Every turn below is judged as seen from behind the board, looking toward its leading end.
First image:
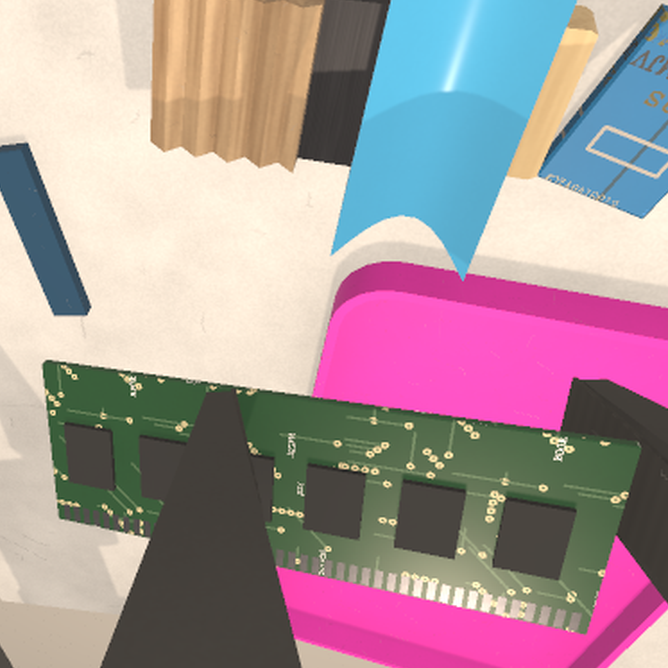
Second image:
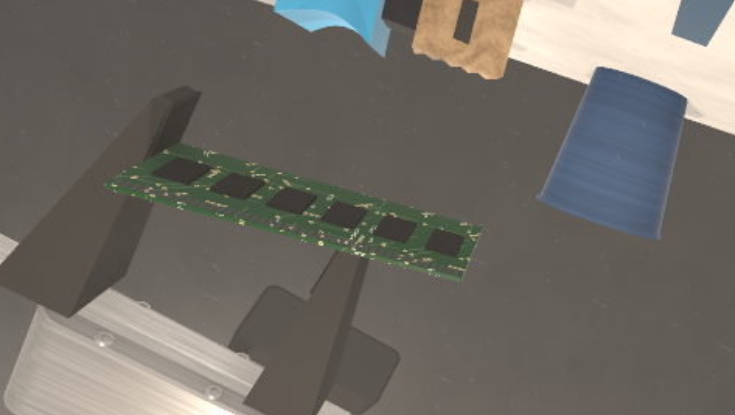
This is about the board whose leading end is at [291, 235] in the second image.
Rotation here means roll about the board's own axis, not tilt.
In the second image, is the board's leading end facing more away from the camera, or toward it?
toward
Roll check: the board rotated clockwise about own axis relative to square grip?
yes
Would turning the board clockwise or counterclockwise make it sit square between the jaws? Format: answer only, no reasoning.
counterclockwise
